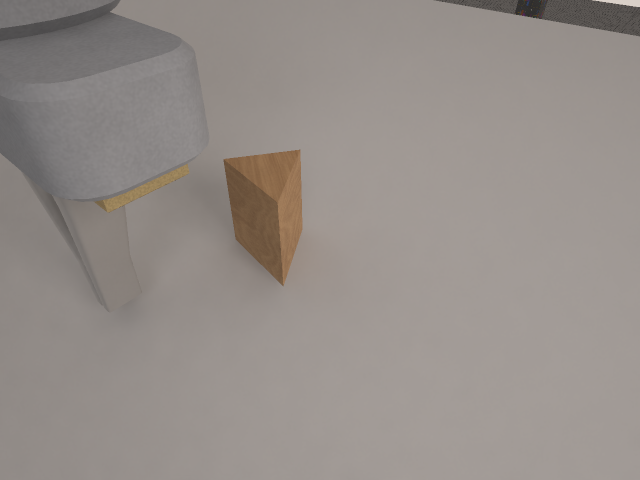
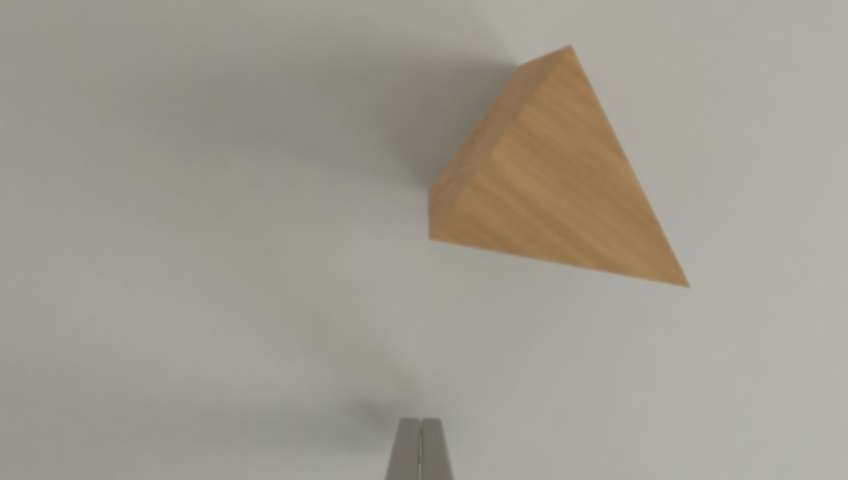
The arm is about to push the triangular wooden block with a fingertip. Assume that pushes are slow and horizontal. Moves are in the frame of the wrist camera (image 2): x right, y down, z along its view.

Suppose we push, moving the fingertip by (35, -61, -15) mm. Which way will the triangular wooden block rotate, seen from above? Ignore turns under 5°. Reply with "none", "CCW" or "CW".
CCW

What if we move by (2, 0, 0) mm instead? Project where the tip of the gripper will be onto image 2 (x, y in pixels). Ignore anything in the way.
(427, 446)

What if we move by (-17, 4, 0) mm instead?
(348, 465)

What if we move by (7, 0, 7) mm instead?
(449, 436)
